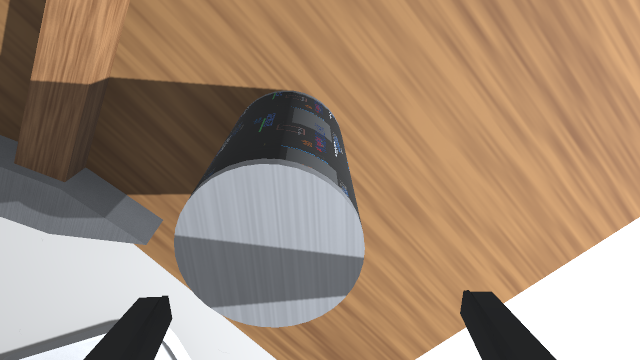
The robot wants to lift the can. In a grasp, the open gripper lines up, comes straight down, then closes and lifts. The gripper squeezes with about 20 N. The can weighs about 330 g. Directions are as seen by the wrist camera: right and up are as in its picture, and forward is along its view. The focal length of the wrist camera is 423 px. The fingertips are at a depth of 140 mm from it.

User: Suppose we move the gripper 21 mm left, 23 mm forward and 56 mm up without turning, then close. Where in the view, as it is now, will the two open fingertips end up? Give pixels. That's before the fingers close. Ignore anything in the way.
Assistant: (136, 143) and (386, 140)

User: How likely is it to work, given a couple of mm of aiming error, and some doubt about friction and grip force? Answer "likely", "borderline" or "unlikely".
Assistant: unlikely

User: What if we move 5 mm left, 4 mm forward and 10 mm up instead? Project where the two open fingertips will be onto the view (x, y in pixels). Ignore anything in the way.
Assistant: (159, 273) and (441, 269)

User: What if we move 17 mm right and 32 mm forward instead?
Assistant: (239, 283) and (476, 279)
